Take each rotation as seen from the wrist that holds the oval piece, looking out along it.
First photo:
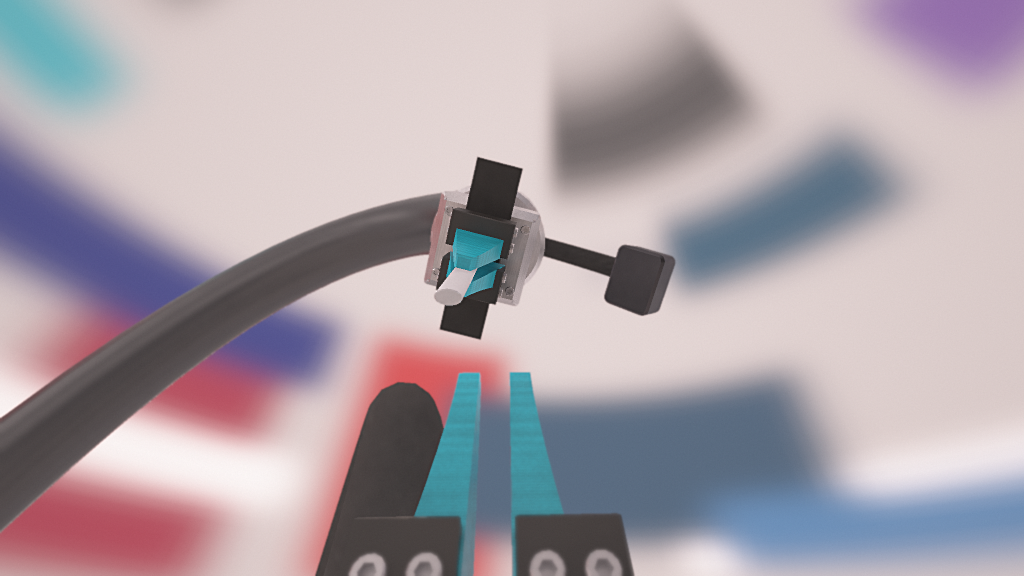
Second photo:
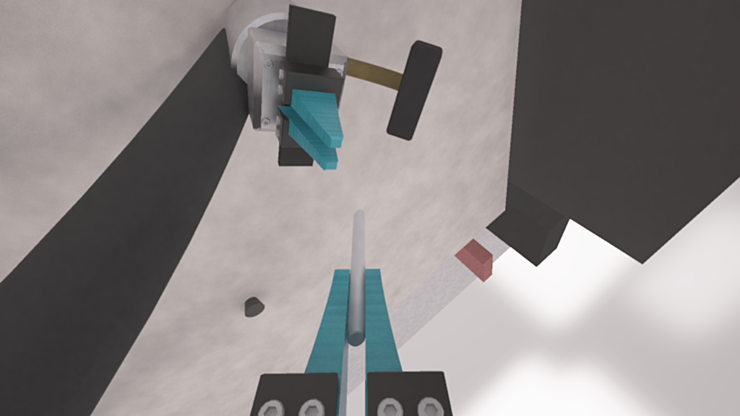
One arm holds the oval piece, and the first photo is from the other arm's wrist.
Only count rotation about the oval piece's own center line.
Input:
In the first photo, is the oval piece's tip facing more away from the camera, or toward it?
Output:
Toward
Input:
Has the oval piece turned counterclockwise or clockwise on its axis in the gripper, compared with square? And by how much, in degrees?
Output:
Clockwise, 10°
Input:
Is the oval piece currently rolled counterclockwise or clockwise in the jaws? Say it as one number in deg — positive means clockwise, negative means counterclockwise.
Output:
+10
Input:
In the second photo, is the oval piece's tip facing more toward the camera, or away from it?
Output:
Away
